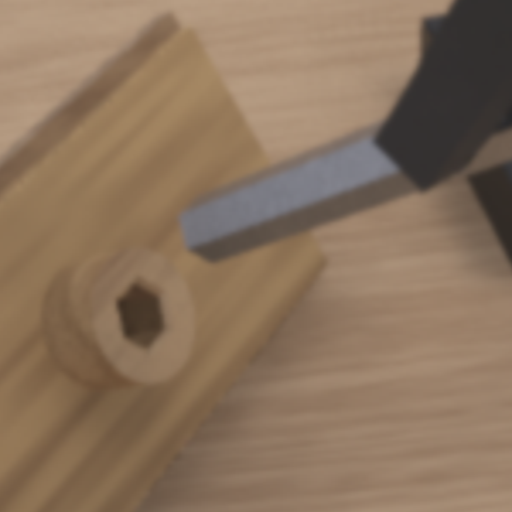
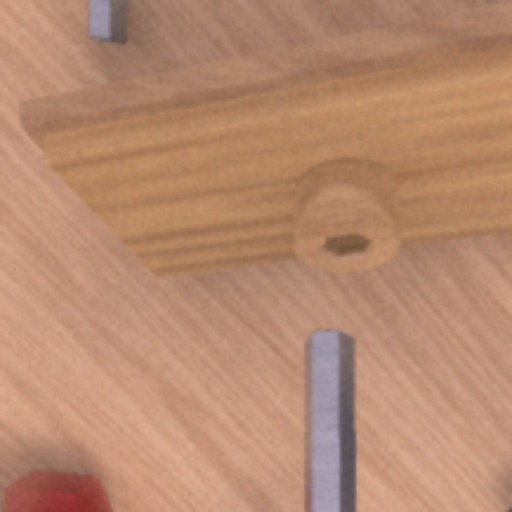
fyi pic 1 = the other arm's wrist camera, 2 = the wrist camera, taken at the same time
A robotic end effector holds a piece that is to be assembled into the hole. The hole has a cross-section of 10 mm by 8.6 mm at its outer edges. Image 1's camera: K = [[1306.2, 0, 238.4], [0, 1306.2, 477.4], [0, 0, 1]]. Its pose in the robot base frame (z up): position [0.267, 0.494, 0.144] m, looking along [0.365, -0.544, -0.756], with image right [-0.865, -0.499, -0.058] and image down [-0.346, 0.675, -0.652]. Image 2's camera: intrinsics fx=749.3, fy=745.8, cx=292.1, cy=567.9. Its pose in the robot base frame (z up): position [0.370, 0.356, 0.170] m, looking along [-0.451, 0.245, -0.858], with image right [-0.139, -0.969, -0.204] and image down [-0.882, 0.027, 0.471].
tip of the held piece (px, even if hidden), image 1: [201, 231]
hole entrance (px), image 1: [145, 315]
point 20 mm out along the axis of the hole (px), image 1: [240, 295]
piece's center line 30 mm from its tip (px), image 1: [371, 166]
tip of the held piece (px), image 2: [329, 337]
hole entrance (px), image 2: [346, 248]
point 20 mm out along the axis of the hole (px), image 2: [348, 348]
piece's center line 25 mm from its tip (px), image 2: [330, 473]
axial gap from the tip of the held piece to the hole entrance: 21.9 mm
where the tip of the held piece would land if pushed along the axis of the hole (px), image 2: [327, 219]
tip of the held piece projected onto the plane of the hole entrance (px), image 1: [97, 258]

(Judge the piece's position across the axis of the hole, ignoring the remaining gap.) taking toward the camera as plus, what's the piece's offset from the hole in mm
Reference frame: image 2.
+10.9 mm

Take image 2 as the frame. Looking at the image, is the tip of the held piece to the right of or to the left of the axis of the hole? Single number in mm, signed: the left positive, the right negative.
3.5

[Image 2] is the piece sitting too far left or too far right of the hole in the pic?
too far left

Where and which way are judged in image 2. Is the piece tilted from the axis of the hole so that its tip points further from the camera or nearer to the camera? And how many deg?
further, 4°

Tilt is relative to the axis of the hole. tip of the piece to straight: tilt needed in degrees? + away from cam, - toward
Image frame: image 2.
-4°

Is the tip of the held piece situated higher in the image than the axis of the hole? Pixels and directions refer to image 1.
yes

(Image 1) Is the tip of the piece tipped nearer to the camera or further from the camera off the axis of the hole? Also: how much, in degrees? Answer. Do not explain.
further, 2°

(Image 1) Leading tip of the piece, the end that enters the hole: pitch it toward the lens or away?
Toward the lens
